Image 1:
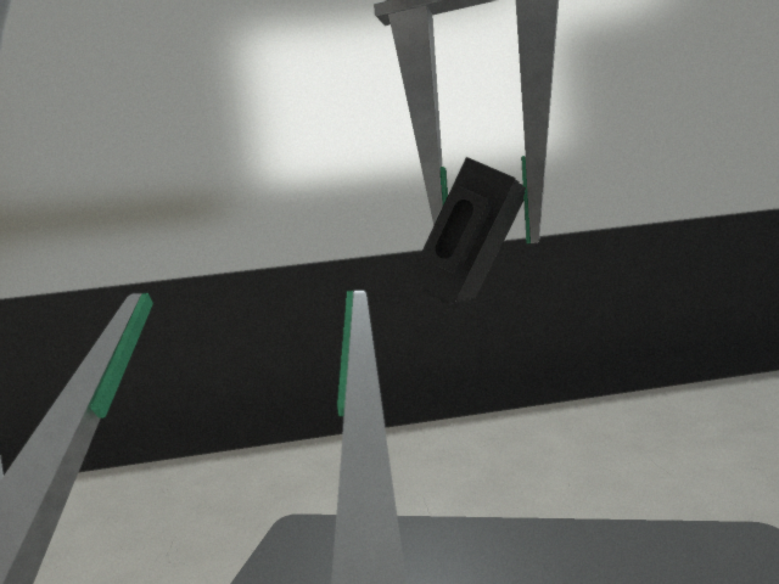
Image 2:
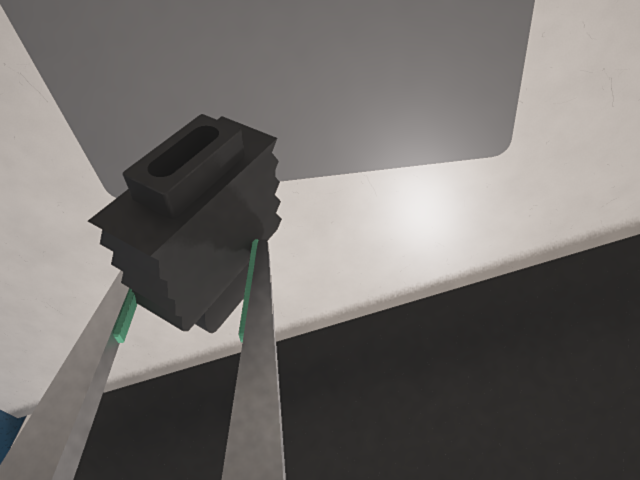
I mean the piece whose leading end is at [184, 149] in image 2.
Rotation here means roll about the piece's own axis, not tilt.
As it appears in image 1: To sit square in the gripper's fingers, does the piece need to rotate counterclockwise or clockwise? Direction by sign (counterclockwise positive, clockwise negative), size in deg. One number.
30
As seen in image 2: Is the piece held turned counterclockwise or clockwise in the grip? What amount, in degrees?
30° clockwise
